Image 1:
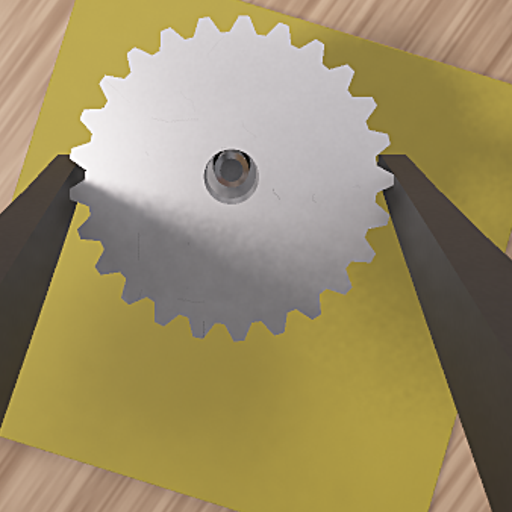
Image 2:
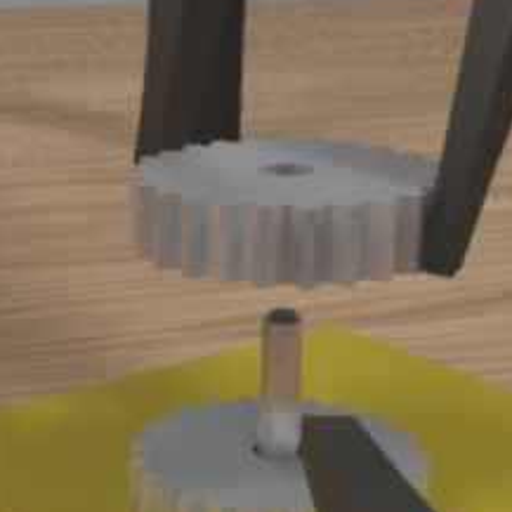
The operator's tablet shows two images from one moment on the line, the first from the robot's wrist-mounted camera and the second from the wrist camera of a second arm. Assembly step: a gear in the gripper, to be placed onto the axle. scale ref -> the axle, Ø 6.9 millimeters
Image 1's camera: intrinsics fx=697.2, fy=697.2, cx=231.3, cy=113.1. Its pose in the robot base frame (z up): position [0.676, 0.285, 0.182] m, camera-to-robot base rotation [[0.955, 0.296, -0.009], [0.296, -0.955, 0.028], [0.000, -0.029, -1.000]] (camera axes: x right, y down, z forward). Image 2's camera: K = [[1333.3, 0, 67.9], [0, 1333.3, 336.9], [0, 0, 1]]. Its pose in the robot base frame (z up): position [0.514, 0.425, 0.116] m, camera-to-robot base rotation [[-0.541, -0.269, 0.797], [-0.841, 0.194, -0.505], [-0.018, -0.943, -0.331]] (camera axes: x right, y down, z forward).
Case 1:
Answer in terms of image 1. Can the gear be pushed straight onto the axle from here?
Yes. It's lined up and straight, so push it straight on.

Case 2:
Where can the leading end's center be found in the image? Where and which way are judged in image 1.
[231, 173]

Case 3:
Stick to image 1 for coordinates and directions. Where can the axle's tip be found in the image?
[231, 170]

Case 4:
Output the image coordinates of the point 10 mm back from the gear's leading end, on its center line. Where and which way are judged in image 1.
[231, 176]

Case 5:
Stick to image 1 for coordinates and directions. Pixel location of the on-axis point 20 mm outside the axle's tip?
[231, 176]

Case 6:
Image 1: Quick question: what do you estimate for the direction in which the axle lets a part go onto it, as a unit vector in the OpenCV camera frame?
[0.00, 0.03, 1.00]

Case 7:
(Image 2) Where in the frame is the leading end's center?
[285, 242]

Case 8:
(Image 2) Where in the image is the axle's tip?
[282, 311]

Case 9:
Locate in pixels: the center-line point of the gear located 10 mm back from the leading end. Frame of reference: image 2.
[287, 183]

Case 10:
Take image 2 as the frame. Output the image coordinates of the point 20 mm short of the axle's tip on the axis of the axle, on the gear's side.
[287, 197]

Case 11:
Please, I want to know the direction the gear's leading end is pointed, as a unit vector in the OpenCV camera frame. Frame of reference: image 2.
[0.03, 0.94, 0.34]

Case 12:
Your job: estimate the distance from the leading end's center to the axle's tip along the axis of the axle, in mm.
12.4 mm

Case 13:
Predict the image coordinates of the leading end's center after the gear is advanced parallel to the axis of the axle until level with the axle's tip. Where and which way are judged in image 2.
[282, 311]

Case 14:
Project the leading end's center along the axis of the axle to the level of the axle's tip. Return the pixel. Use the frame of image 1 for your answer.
[231, 169]

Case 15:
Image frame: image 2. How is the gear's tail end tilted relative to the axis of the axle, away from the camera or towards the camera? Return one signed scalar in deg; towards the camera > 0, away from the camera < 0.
1
